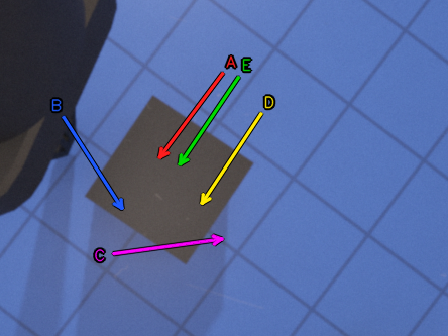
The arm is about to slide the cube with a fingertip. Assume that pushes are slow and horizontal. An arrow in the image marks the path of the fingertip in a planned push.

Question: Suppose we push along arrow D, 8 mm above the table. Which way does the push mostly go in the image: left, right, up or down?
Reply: down

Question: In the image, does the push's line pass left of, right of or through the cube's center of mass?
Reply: Right of it

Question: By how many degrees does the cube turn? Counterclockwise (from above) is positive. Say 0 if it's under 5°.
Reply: -41
